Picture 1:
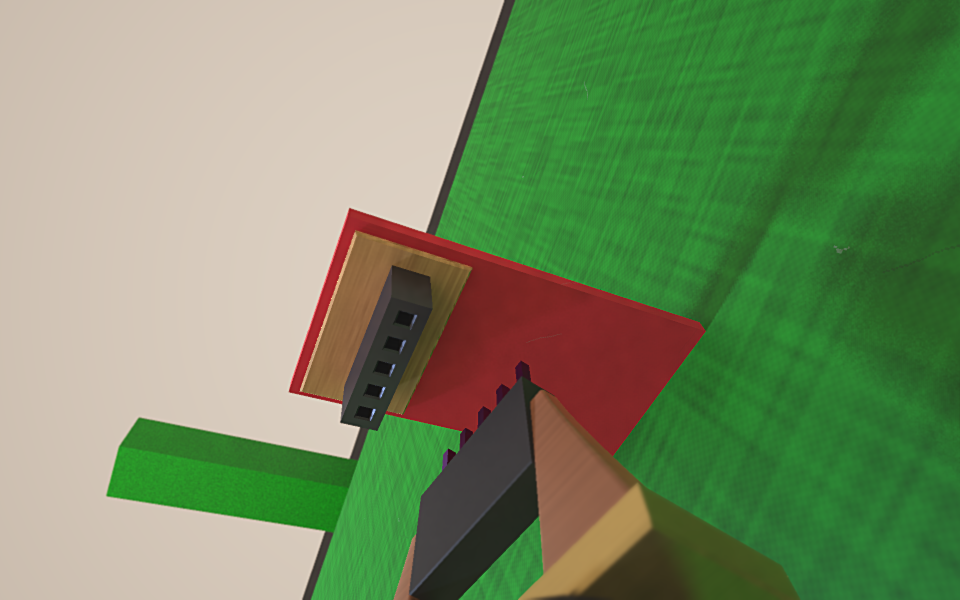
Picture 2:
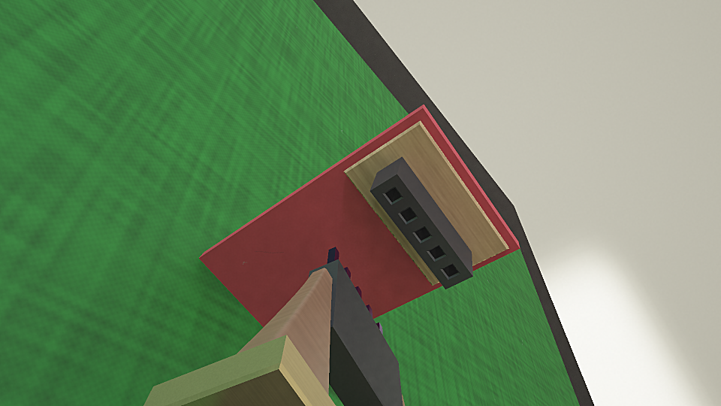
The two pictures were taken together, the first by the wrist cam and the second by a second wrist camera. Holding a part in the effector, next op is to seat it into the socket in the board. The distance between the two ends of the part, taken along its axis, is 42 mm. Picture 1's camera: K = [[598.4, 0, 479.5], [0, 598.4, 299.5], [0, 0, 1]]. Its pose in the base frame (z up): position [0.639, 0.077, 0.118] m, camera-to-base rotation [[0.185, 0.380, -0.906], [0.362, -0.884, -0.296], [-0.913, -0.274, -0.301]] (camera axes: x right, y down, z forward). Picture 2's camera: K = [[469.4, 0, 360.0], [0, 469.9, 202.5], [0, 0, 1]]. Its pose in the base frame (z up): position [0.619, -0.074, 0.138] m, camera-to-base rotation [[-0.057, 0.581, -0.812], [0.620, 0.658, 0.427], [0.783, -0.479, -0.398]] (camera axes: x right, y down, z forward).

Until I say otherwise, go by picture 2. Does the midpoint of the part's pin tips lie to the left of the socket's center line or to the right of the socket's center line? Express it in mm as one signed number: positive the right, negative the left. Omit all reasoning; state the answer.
-16.4

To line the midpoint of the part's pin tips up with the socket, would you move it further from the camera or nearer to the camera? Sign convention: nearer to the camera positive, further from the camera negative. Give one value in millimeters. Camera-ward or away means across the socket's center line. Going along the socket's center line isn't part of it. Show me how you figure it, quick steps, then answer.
Picture 2: leading end at (356, 290), socket at (422, 234)
Picture 1: leading end at (484, 411), socket at (383, 369)
Let g be the gap along the axis, d the offset away from picture 2's camera, and s the offset to the right in picture 2
s ≈ -16.4 mm
In picture 2 it looks 20.3 mm out along the axis: 0.5 g + 0.86 d + 0.1 s = 20.3
In picture 1 it looks 10.1 mm out along the axis: 0.64 g - 0.35 d - 0.68 s = 10.1
Solving: g = 9.3 mm, d = 20.1 mm
=> 20.1

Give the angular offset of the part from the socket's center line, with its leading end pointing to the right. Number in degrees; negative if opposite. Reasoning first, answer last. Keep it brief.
Leading end at (356, 290)
30 mm back along its center line: (355, 358)
If it were straight, that would be at (335, 358)
The difference has a component of 19.9 px to the right
At about 3.81 px/mm, that's 19.9 / 3.81 = 5.2 mm
Its back end leans asin(5.2 / 30) = 10° that way, so its leading end points to the left
=> -10

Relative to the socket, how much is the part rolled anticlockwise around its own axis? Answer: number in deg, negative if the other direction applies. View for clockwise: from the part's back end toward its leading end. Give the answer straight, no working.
-12

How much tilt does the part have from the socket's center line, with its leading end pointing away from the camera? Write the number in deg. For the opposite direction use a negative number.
3

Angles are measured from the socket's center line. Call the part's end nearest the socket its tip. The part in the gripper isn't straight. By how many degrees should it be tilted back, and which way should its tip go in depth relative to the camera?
3°, tip toward the camera
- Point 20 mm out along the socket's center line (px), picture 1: (381, 426)
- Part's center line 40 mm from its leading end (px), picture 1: (485, 536)
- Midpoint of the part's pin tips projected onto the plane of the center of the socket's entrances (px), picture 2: (361, 273)
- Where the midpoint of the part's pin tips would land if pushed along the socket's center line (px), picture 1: (480, 387)

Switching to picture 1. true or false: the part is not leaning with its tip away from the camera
false

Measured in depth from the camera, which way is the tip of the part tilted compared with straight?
Away from the camera

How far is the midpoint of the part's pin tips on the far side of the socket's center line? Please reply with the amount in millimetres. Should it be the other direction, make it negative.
8.6

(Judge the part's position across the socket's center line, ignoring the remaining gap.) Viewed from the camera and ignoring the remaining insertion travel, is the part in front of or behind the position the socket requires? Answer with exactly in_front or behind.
behind
